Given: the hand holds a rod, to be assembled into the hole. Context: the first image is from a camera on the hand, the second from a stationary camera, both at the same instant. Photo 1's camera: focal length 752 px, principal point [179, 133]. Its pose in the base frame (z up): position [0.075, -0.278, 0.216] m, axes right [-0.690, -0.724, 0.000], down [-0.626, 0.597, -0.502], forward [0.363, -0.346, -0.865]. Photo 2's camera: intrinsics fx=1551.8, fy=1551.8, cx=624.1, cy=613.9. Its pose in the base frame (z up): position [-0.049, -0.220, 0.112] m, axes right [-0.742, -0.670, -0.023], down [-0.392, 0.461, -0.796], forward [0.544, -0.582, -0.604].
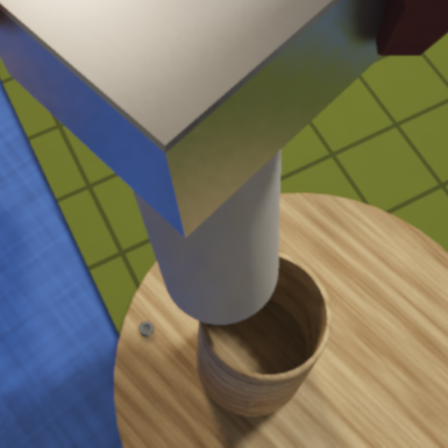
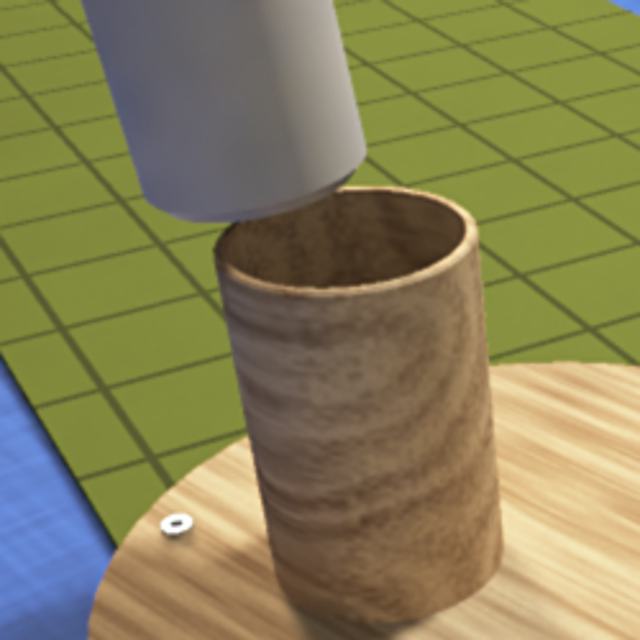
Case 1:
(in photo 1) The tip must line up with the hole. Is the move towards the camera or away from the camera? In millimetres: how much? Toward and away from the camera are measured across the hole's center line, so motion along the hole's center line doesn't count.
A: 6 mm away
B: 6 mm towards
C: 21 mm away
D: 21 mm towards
B
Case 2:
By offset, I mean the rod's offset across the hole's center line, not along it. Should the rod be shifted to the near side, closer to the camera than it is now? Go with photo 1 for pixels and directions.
Yes
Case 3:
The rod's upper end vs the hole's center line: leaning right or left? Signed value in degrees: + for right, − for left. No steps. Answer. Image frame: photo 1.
-6
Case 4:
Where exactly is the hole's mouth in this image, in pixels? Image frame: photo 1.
[265, 312]
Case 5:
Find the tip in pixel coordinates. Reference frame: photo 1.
[220, 270]
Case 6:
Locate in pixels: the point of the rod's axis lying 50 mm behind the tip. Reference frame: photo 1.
[205, 174]
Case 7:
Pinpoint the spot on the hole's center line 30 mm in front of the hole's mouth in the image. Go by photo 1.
[280, 270]
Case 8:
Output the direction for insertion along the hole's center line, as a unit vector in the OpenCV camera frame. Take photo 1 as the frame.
[0.00, 0.50, 0.86]
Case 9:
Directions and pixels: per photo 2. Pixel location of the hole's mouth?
[345, 235]
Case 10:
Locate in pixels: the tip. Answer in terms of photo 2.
[259, 184]
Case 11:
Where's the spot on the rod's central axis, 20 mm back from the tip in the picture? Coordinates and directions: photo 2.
[215, 23]
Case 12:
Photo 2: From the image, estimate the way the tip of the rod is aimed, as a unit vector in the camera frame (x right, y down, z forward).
[0.13, 0.80, 0.58]
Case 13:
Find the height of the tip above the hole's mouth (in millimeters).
3 mm
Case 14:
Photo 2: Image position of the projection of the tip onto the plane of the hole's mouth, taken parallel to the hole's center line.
[264, 210]
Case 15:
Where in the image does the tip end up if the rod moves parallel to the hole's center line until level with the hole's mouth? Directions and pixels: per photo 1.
[219, 275]
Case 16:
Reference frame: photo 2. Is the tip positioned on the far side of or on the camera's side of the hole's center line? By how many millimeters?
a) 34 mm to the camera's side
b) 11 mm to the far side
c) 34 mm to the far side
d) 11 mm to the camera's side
b
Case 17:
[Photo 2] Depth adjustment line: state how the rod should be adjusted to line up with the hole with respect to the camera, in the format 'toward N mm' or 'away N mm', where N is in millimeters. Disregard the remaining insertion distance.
toward 11 mm
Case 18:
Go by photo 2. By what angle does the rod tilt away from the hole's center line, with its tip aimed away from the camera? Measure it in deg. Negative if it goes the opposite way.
-2
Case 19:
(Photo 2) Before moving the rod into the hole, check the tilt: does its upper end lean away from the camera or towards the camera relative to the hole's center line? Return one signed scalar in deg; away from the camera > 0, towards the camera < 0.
+2
